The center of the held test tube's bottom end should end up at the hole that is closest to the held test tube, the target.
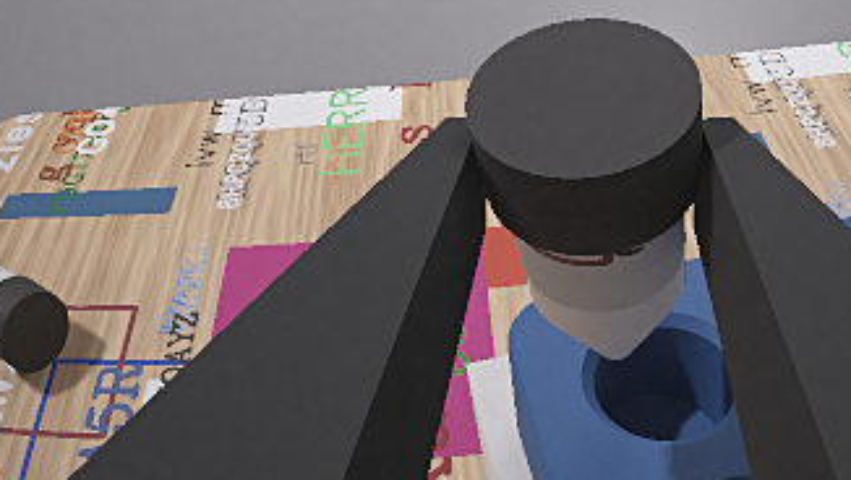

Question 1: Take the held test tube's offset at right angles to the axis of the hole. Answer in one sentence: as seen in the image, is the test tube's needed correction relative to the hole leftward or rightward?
Its needed correction is rightward.
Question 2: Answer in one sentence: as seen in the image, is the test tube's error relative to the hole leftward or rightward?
Its error is leftward.
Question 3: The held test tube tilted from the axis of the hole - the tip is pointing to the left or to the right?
right
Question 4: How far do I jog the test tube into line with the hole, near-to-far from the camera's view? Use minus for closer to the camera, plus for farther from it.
+0.9 mm
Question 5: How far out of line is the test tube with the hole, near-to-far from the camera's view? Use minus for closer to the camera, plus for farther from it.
-0.9 mm
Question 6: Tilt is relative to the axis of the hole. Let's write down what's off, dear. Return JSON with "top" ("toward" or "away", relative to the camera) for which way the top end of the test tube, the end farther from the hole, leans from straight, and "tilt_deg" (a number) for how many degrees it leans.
{"top": "toward", "tilt_deg": 7}
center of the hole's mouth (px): (665, 374)
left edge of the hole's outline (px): (593, 369)
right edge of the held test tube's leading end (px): (633, 345)
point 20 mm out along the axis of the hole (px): (674, 298)
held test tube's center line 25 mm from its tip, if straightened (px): (620, 236)
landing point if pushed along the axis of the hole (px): (615, 375)
